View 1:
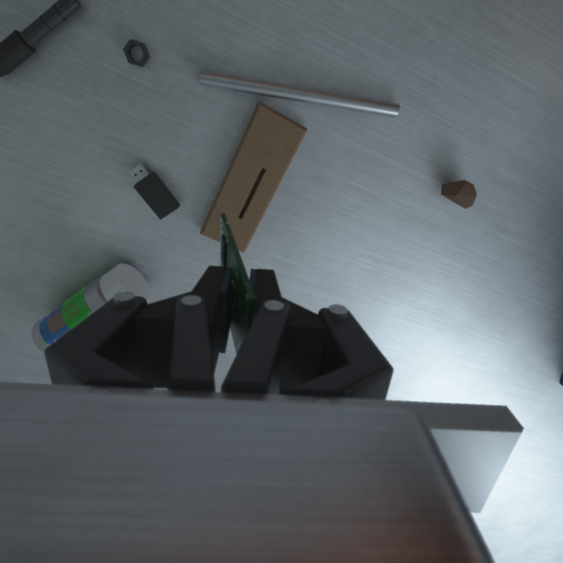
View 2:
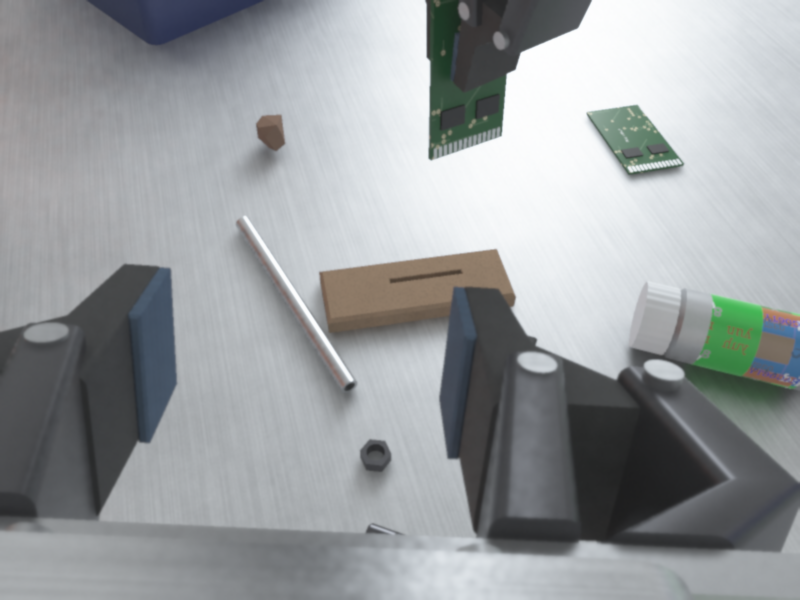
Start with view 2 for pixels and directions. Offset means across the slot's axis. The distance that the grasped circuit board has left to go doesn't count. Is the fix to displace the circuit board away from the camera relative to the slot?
Yes
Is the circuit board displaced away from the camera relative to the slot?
No
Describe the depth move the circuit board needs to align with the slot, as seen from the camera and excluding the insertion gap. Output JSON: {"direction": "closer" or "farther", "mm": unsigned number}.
{"direction": "farther", "mm": 8.3}
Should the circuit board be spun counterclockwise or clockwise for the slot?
Clockwise
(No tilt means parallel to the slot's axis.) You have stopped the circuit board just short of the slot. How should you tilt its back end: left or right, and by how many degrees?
Right, 2.9°
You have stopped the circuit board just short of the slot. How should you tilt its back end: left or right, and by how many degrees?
Right, 2.9°
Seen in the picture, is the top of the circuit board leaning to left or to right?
left
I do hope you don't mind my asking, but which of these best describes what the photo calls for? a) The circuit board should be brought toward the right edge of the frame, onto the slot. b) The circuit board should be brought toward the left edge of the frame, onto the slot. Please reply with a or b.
b
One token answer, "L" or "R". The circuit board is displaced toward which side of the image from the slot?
R
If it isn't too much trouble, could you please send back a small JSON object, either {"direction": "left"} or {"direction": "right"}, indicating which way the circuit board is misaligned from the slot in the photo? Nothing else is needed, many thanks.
{"direction": "right"}
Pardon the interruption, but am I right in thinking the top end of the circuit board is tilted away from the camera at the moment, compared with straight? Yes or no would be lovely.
Yes
